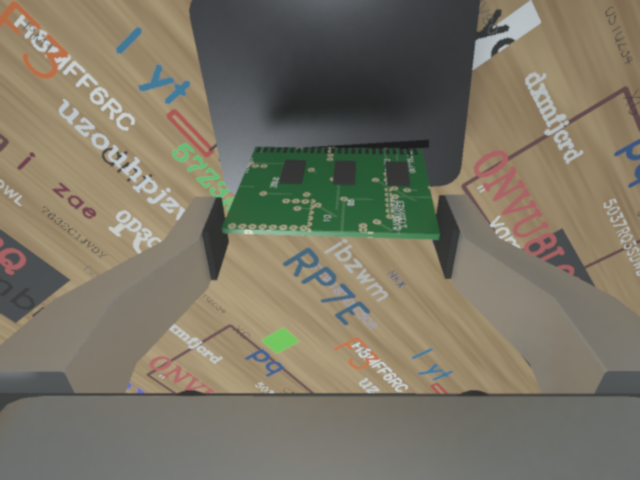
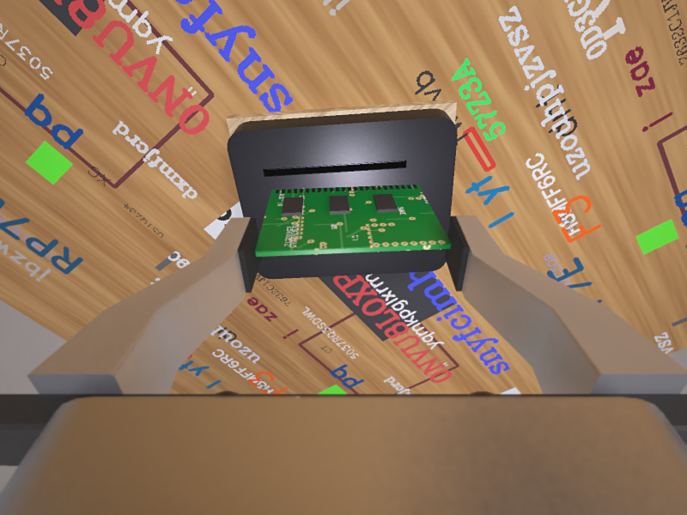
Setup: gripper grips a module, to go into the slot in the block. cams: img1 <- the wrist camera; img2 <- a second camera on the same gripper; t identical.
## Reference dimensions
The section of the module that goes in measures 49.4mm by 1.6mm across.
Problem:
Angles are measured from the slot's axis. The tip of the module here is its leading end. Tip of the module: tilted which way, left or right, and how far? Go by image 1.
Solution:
4° to the right
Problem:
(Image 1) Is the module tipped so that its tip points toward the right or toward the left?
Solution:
Its tip points toward the right.
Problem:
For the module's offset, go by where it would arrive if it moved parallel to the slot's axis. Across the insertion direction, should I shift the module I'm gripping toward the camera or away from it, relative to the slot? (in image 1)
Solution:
I should shift it away from the camera.
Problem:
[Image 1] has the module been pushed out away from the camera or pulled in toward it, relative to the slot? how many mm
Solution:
pulled in toward the camera, 4 mm
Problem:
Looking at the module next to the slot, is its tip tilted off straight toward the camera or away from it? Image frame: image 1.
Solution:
Its tip is tilted off toward the camera.
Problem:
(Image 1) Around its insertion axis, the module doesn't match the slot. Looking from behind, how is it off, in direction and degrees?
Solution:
Clockwise by 3°
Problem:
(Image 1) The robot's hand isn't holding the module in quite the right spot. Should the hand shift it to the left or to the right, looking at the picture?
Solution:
It should shift it to the right.
